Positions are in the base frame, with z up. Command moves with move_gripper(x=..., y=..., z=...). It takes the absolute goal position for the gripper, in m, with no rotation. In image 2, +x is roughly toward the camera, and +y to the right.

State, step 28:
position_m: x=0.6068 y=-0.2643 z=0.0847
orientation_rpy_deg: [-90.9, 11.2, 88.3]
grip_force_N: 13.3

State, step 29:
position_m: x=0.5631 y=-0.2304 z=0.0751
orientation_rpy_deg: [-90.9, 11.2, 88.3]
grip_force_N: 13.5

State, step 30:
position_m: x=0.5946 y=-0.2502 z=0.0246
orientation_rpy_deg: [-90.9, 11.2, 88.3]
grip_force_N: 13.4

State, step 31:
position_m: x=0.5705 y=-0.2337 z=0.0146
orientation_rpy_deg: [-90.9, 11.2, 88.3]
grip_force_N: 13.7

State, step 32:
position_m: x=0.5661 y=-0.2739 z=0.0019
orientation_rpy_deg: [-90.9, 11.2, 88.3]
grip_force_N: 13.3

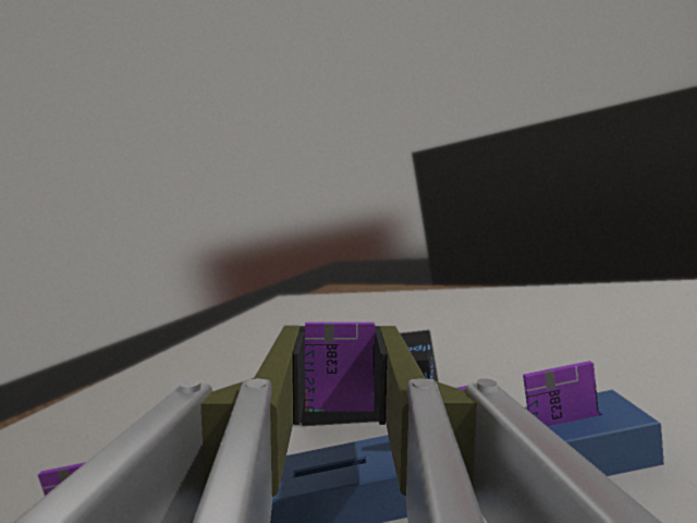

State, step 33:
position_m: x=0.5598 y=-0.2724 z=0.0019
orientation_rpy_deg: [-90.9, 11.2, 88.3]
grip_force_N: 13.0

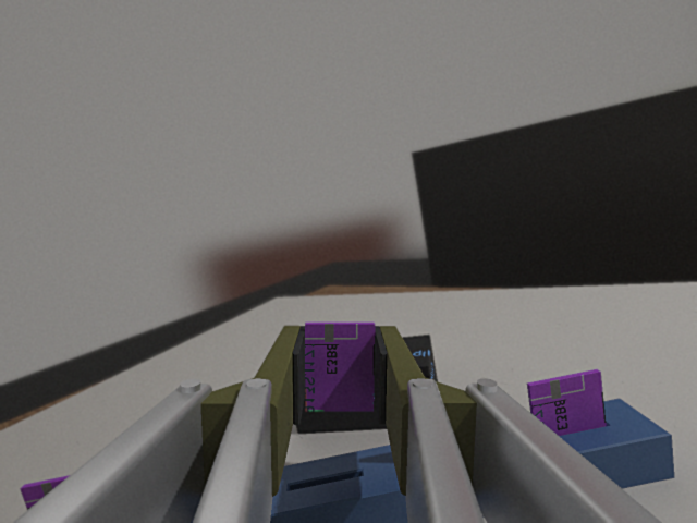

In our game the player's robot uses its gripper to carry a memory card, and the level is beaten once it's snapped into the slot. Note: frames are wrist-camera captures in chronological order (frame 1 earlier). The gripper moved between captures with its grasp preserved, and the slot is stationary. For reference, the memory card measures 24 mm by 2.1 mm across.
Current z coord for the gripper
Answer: 0.0019

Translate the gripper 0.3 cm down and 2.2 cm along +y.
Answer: move_gripper(x=0.5598, y=-0.2504, z=-0.0011)
